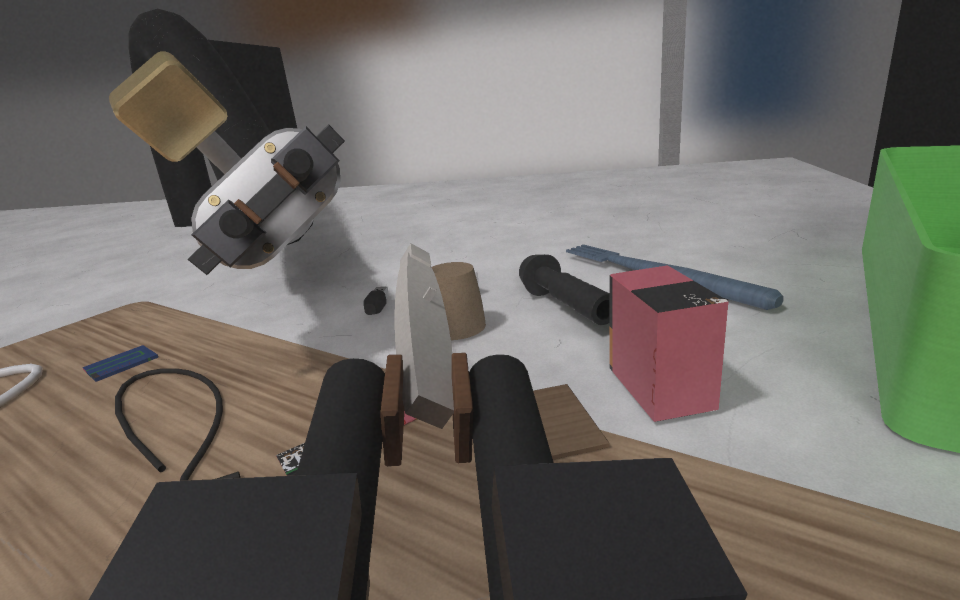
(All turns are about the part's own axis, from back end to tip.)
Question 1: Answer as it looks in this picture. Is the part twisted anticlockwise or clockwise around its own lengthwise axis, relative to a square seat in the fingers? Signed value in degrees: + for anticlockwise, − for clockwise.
-32

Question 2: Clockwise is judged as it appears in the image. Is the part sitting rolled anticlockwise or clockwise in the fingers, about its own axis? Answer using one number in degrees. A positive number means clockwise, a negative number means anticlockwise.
32

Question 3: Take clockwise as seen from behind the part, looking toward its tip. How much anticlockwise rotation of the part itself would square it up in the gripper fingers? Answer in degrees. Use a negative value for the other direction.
32

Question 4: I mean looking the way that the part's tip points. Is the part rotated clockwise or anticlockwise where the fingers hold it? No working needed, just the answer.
Clockwise
